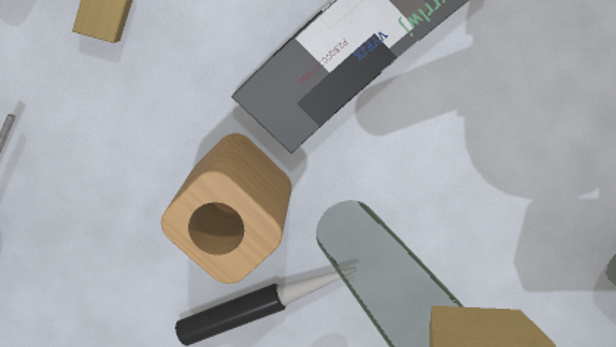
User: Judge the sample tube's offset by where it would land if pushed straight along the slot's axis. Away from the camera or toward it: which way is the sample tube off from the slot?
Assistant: toward
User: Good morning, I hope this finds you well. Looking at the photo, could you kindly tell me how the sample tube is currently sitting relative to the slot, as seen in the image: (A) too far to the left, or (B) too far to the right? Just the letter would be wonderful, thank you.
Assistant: B
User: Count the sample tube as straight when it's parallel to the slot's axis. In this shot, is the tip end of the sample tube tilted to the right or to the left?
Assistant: It's tilted to the left.
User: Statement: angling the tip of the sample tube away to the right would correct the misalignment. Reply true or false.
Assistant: true
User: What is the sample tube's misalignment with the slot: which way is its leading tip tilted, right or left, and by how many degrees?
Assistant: Left, 18 degrees
